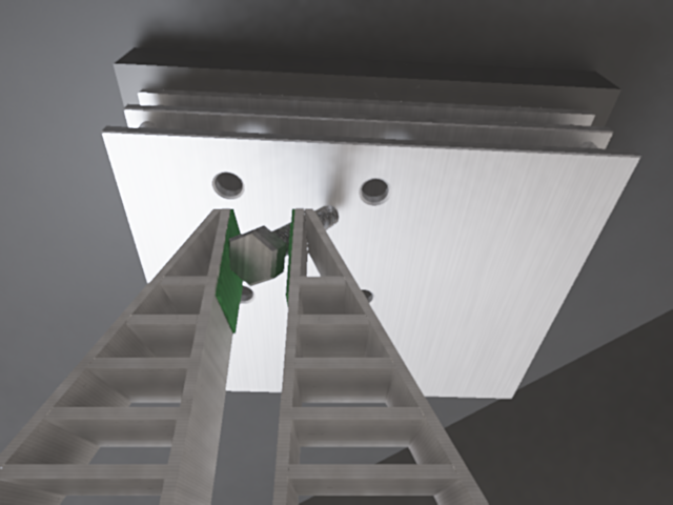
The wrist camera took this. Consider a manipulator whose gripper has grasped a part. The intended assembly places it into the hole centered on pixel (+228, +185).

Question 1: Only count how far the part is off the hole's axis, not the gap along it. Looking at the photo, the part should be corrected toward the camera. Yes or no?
Yes
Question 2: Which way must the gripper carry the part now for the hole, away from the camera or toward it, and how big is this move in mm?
Toward the camera, 0.7 mm.
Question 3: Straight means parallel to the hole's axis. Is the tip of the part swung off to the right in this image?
Yes.
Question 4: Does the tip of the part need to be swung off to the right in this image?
No.
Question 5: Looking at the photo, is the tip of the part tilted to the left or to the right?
To the right.
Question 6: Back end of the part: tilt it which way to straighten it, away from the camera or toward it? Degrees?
Away from the camera, 19°
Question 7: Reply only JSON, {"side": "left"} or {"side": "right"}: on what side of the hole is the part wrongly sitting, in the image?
{"side": "right"}
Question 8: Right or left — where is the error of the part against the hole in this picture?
Right
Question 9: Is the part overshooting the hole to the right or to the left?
right
